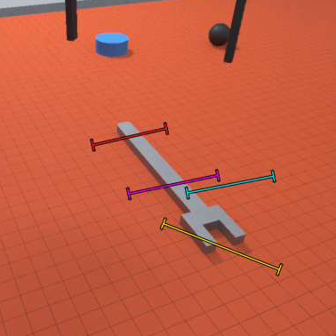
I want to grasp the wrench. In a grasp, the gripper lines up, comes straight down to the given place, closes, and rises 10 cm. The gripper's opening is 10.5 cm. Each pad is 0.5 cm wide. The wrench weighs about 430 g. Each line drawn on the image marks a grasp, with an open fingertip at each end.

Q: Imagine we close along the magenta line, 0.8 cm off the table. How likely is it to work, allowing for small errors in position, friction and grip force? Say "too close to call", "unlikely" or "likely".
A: likely
